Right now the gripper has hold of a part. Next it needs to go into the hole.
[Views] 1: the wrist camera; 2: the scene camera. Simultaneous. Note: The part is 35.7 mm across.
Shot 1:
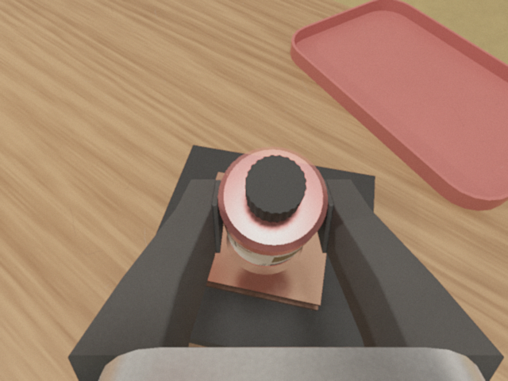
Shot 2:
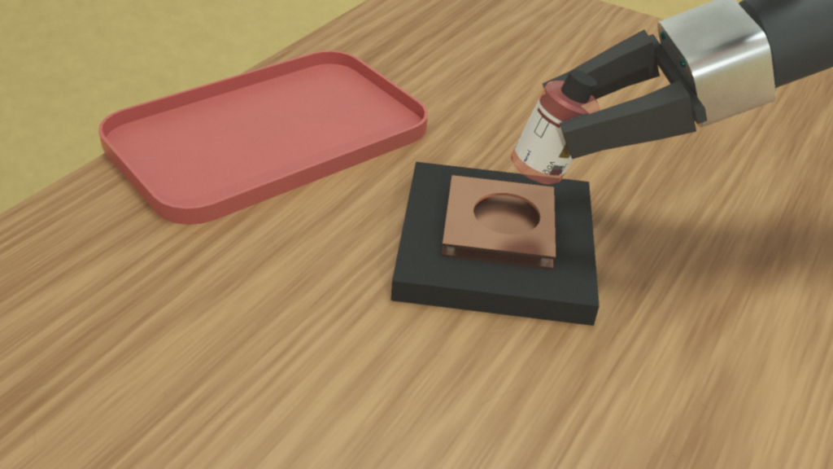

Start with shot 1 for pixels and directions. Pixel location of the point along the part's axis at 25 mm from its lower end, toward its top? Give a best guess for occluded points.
[268, 216]

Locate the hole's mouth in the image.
[264, 237]

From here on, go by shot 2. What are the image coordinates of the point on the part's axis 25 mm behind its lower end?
[552, 136]

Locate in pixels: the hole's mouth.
[506, 213]

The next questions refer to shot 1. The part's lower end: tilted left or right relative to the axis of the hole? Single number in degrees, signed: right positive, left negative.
-2

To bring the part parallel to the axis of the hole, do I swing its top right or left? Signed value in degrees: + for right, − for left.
-2

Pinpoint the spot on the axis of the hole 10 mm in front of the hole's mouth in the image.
[265, 229]

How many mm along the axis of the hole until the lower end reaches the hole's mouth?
36.3 mm

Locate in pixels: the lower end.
[266, 229]

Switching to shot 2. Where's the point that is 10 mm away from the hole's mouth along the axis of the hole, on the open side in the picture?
[508, 201]

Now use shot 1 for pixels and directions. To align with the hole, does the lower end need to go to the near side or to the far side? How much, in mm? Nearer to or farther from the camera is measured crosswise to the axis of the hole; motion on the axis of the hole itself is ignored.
13.6 mm to the far side

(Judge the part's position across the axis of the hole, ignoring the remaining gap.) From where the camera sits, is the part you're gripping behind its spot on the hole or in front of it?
In front

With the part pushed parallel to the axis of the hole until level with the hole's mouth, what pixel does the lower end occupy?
[264, 259]

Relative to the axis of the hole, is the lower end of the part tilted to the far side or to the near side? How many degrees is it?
16° to the far side

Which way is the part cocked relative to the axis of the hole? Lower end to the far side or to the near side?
Far side

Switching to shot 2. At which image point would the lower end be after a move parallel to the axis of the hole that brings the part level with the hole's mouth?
[527, 213]

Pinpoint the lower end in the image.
[535, 168]
